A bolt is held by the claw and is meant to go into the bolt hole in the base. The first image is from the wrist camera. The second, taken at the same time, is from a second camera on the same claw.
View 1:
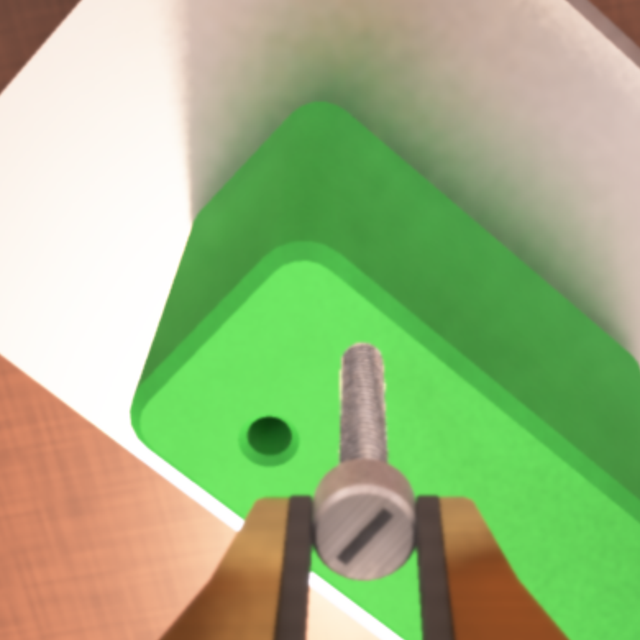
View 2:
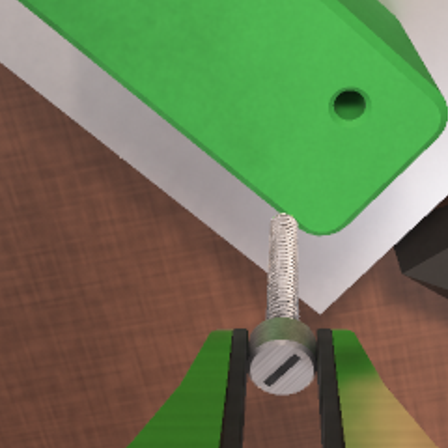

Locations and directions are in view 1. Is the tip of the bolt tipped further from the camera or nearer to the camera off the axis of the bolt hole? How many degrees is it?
5 degrees further
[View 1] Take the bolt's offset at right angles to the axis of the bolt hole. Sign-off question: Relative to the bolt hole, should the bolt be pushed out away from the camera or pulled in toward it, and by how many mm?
Out away from the camera, 15.0 mm
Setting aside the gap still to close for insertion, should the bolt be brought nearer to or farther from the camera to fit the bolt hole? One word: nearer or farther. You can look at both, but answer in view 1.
farther
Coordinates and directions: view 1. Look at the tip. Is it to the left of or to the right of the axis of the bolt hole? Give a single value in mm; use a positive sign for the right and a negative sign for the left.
8.6
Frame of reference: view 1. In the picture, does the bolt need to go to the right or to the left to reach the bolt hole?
It needs to go to the left.
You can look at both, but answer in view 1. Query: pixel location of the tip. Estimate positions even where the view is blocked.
[362, 360]
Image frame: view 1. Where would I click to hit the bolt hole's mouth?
[268, 440]
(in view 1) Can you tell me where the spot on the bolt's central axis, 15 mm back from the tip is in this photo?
[363, 446]
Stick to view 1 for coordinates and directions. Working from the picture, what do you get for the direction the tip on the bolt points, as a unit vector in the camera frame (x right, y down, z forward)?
[-0.01, -0.20, 0.98]
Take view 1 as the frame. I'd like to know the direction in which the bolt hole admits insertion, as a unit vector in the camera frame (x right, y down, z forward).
[0.00, -0.28, 0.96]
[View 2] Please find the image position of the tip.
[283, 224]
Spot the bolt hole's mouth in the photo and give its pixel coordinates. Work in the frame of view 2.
[350, 107]
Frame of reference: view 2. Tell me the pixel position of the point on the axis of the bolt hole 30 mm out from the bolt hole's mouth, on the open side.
[374, 208]
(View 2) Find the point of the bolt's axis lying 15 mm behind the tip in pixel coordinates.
[282, 295]
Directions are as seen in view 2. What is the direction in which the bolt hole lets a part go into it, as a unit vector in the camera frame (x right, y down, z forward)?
[0.00, -0.28, 0.96]
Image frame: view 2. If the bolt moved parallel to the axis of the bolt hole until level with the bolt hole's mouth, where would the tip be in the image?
[283, 196]
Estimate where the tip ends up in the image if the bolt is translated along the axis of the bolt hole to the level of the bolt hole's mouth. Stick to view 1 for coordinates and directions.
[362, 316]
